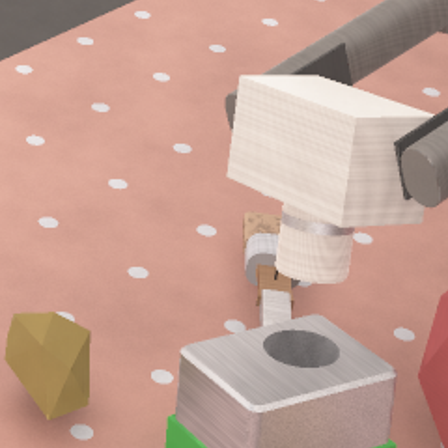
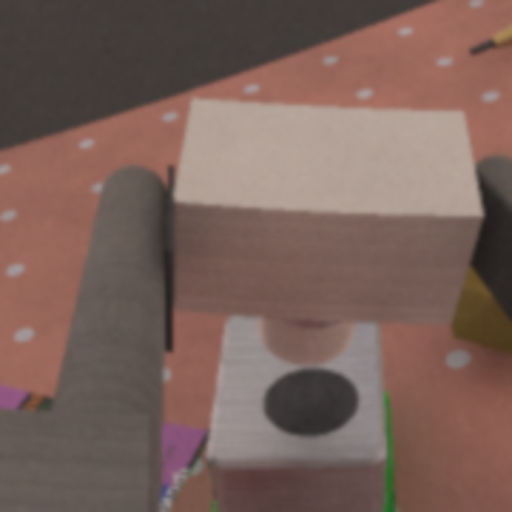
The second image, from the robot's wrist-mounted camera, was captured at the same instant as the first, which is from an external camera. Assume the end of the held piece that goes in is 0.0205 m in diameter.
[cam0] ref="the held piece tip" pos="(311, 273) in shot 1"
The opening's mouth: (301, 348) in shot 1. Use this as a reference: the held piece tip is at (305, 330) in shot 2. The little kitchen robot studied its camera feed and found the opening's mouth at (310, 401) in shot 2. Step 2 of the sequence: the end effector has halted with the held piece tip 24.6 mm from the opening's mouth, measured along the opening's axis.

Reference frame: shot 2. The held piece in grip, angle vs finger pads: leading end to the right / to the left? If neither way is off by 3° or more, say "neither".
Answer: neither

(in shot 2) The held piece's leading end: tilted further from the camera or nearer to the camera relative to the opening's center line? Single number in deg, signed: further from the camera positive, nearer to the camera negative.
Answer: 8.7
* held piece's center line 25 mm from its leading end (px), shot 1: (322, 188)
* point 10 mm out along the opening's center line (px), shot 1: (304, 318)
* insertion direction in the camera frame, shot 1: [-0.02, 0.93, 0.36]
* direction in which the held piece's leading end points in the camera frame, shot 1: [-0.09, 0.98, 0.19]
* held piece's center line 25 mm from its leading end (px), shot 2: (316, 255)
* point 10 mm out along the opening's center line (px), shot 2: (309, 373)
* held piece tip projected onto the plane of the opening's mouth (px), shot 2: (309, 402)
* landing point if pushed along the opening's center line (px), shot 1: (303, 348)
